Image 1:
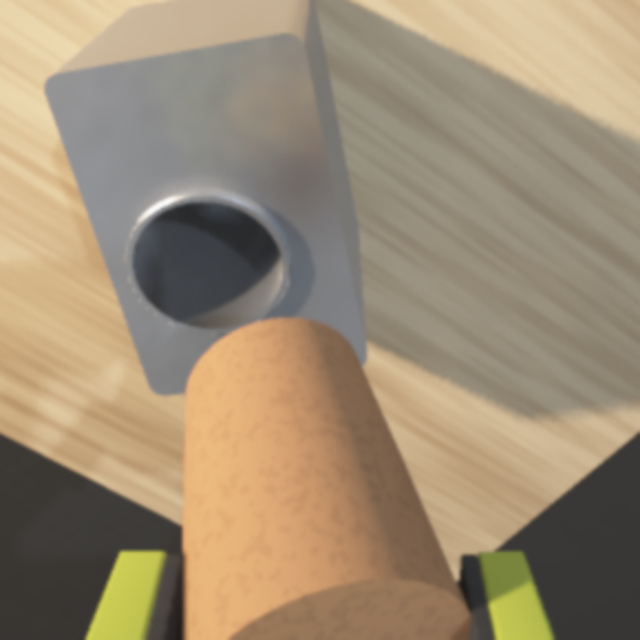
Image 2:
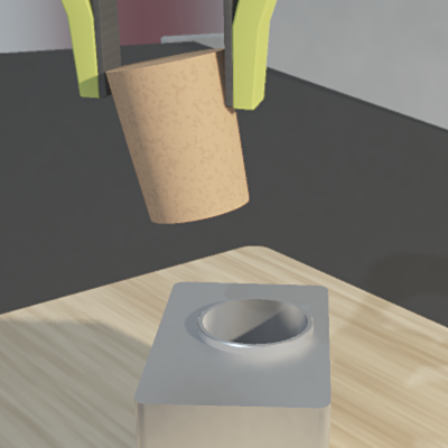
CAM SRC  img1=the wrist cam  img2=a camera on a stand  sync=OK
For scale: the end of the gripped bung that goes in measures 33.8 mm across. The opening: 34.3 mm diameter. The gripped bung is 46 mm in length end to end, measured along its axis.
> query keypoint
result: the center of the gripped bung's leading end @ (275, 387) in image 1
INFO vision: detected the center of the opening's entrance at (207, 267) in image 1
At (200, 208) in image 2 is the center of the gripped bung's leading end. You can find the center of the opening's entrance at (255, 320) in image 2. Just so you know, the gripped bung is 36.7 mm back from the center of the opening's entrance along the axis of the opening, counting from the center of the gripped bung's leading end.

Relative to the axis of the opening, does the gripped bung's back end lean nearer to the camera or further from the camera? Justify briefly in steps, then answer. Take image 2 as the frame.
If it were straight, the gripped bung would be seen about 71° from end-on
It's seen about 78° from end-on
Its back end leans 78 - 71 = 7° further from the camera, so its leading end points nearer to the camera
Answer: Further
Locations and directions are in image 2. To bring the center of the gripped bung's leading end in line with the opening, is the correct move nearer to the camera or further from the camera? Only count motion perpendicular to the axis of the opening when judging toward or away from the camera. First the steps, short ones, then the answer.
Image 2: leading end at (200, 208), opening at (255, 320)
Image 1: leading end at (275, 387), opening at (207, 267)
Let g be the gap along the axis, d the offset away from image 2's camera, and s the offset to the right in image 2
s ≈ -17.3 mm
In image 2 it looks 35.0 mm out along the axis: 0.9 g + 0.43 d + 0.01 s = 35.0
In image 1 it looks 17.2 mm across the axis (right is positive): 0.54 d - 0.84 s = 17.2
Solving: g = 36.7 mm, d = 4.9 mm
Answer: Nearer
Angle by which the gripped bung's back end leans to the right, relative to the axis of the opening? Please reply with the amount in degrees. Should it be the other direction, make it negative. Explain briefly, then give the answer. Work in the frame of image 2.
Leading end at (200, 208)
30 mm back along its center line: (177, 113)
If it were straight, that would be at (198, 113)
The difference has a component of 20.6 px to the left
At about 3.36 px/mm, that's 20.6 / 3.36 = 6.1 mm
Its back end leans asin(6.1 / 30) = 12° that way, so its leading end points to the right
Answer: -12
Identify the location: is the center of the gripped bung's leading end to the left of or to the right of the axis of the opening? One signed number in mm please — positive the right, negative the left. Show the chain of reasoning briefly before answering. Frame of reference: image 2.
Leading end at (200, 208), opening at (255, 320)
Gap along the axis ≈ 36.7 mm
Pushed straight in, it lands at (202, 314)
Its miss has a component of 53.3 px to the left
Scale that way ≈ 3.07 px/mm
Offset = 53.3 / 3.07 = 17.4 mm
Answer: -17.4
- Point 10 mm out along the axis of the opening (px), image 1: (200, 294)
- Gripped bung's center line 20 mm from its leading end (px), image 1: (295, 486)
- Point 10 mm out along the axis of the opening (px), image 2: (255, 292)
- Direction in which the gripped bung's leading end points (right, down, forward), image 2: [0.18, 0.93, 0.32]
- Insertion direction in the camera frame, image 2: [-0.04, 0.91, 0.41]
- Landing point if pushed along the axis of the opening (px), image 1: (287, 267)
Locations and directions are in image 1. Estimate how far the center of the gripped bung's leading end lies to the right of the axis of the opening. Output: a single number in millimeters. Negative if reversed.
17.6
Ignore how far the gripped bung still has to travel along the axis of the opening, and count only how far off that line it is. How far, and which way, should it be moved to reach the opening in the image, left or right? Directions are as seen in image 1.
17.6 mm left
